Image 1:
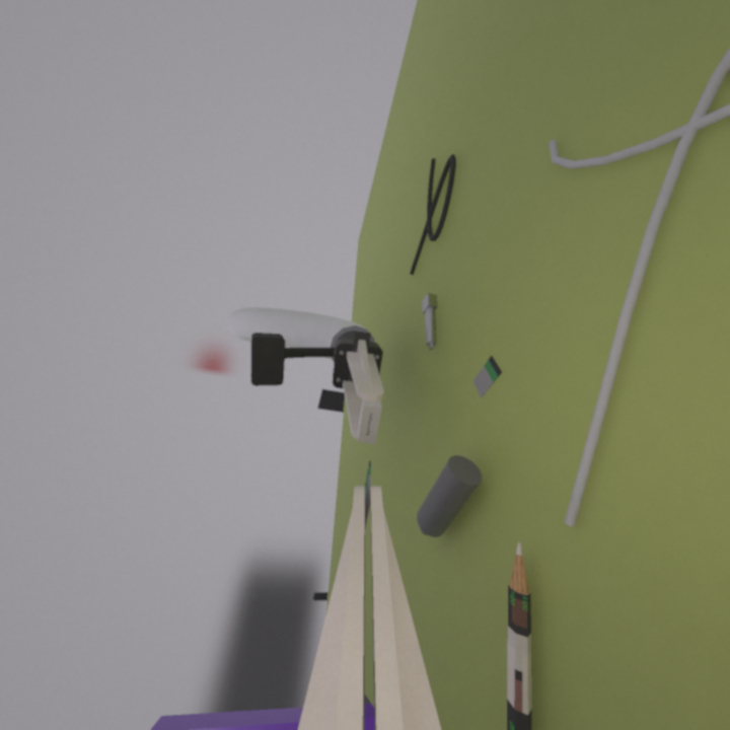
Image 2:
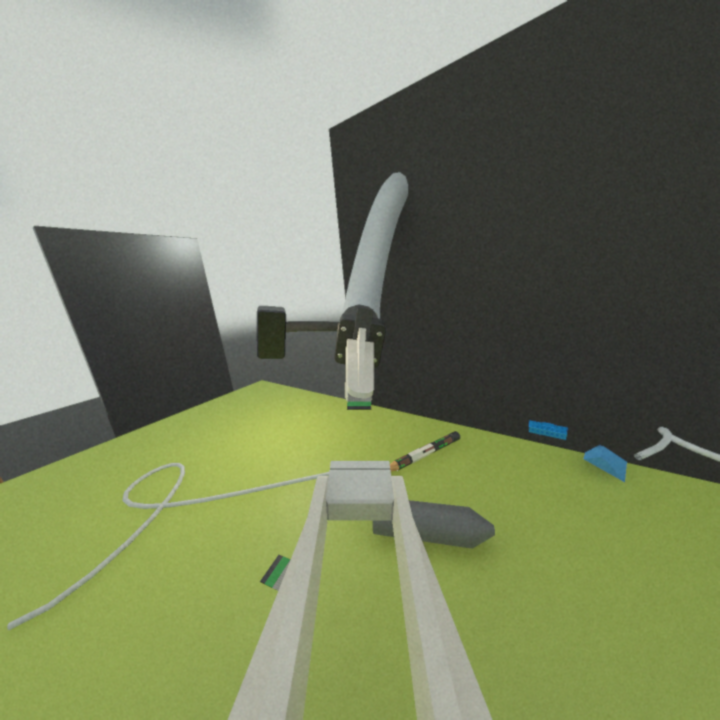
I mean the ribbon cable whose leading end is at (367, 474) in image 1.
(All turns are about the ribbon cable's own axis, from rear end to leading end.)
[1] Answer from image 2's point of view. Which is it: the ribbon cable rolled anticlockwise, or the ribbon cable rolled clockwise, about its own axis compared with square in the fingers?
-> Anticlockwise
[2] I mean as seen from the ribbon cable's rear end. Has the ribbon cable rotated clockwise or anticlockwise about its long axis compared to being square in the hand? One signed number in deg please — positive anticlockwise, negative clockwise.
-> -9
